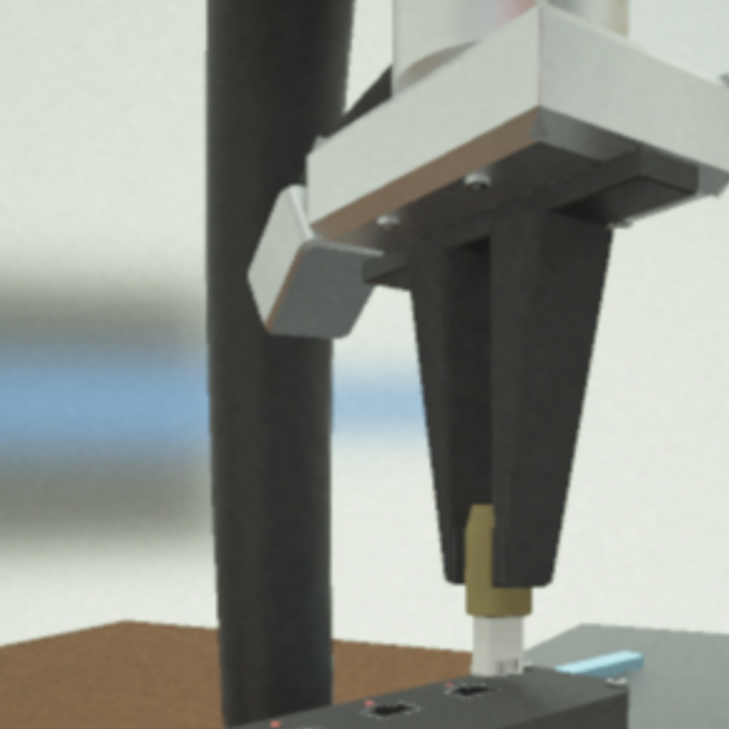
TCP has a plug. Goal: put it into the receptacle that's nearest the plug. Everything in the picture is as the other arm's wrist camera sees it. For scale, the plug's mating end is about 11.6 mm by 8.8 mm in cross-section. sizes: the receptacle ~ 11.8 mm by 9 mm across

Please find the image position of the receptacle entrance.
[472, 691]

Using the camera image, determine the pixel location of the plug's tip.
[497, 673]

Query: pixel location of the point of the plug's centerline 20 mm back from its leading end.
[499, 595]

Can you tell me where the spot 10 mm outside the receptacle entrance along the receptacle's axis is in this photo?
[472, 652]

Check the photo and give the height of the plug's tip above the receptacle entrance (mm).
3.0 mm

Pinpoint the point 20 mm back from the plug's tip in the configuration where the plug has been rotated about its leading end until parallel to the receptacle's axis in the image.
[498, 596]

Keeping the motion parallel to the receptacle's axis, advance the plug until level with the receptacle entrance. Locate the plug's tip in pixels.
[497, 685]

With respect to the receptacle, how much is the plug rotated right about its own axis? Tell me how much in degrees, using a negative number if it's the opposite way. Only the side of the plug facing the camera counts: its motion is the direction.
-8

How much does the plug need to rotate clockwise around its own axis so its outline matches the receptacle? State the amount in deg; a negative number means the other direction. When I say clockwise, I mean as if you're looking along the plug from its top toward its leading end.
-8

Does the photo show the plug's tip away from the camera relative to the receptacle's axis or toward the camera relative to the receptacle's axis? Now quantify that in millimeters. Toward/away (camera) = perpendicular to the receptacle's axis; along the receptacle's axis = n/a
Unclear from this view: somewhere between 2.0 mm away and 14.0 mm away. I'd look again from closer, or from another side.

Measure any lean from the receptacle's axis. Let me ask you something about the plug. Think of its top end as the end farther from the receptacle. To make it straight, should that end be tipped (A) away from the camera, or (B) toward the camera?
B

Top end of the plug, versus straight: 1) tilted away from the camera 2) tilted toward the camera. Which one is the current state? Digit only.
1

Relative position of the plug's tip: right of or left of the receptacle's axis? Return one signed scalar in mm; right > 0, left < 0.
6.3

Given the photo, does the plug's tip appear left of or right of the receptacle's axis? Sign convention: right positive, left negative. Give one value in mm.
6.3
